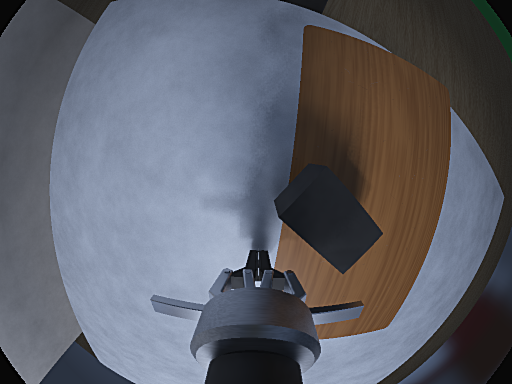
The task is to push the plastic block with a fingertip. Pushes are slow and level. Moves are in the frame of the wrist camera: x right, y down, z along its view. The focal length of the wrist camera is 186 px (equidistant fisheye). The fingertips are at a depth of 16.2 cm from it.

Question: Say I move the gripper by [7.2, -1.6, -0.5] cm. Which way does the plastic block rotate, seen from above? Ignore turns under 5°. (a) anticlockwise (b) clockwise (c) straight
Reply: a

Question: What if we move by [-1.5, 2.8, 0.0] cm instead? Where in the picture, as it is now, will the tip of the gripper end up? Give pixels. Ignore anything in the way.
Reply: [242, 282]

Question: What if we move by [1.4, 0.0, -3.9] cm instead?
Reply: [279, 273]

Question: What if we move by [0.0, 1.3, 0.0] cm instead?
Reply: [258, 268]

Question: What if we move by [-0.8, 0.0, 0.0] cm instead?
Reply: [250, 255]
